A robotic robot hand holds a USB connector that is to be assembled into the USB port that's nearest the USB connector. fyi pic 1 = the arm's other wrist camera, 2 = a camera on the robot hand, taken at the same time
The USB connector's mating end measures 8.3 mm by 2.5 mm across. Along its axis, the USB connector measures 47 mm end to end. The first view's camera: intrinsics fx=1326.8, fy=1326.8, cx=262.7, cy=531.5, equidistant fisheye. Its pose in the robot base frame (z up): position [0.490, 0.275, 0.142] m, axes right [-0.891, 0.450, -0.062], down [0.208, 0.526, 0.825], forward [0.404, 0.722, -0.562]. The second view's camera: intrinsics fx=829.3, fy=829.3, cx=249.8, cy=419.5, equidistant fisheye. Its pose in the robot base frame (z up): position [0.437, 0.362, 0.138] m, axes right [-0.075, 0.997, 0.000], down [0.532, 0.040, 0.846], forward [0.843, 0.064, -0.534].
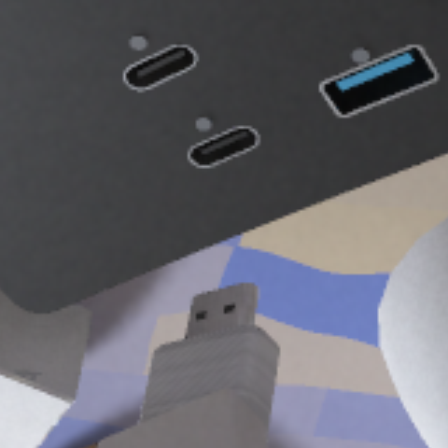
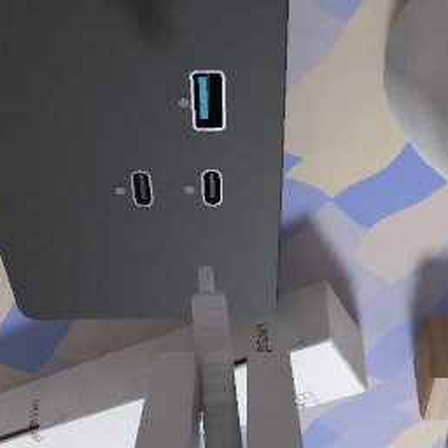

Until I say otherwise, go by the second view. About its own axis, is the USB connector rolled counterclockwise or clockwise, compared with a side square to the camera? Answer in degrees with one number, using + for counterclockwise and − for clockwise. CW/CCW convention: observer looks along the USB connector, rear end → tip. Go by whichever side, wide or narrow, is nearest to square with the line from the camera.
-1

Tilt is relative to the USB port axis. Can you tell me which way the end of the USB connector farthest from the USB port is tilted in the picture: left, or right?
Right

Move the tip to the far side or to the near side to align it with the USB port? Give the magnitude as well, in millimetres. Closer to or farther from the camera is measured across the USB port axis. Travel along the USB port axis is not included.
3.1 mm to the far side

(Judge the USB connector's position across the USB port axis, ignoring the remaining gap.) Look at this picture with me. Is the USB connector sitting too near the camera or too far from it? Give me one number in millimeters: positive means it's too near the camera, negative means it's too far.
+3.1 mm

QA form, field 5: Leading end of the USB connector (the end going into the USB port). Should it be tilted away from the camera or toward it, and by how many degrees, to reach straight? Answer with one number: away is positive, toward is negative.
8°

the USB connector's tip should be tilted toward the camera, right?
no
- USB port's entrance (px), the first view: [223, 146]
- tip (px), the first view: [226, 293]
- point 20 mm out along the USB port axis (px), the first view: [208, 257]
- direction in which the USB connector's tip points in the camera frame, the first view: [0.13, -0.90, 0.41]
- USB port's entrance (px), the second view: [212, 187]
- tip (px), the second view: [206, 278]
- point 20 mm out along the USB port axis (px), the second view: [208, 260]
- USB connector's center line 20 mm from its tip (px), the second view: [216, 379]
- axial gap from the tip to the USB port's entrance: 27.2 mm
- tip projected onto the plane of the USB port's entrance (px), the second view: [210, 176]
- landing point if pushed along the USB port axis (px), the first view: [244, 136]

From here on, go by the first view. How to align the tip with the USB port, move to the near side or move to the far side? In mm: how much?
2.0 mm to the far side

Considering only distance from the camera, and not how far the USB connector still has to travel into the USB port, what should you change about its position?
Move it farther from the camera
